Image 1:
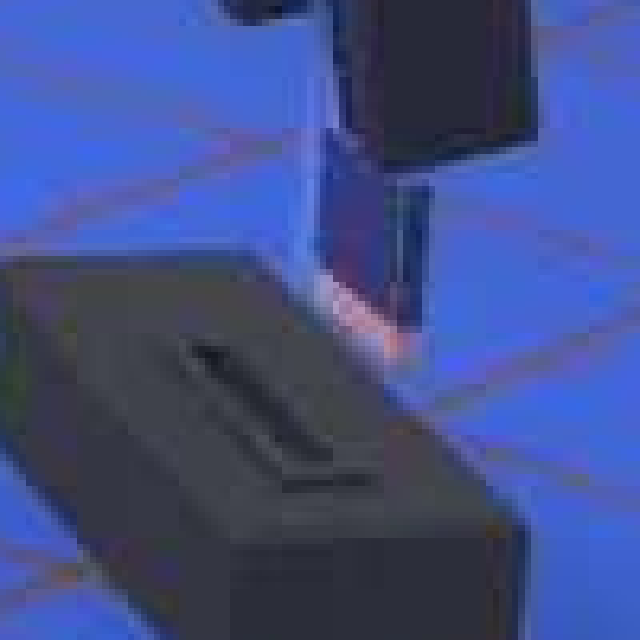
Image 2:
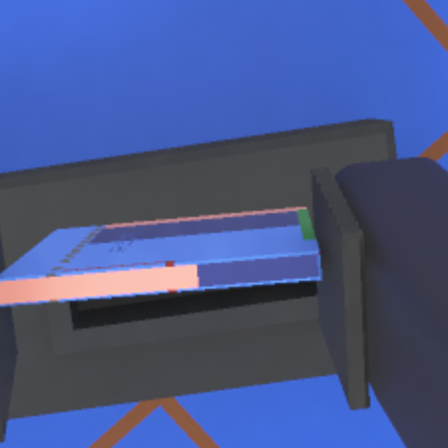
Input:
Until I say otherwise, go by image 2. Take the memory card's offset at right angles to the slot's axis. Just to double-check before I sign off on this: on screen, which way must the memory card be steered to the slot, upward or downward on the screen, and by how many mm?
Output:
Downward, 7.5 mm

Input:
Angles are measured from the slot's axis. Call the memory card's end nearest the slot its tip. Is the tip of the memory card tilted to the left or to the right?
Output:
The tip is tilted to the right.

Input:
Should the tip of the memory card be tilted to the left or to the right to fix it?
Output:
The tip should be tilted to the left.

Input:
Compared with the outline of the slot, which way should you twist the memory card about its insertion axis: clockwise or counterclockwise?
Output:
Twist it counterclockwise.

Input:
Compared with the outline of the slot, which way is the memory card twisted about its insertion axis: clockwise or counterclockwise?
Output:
It's twisted clockwise.

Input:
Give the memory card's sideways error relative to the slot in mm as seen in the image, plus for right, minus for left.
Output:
-1.6 mm

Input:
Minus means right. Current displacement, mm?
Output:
1.6 mm
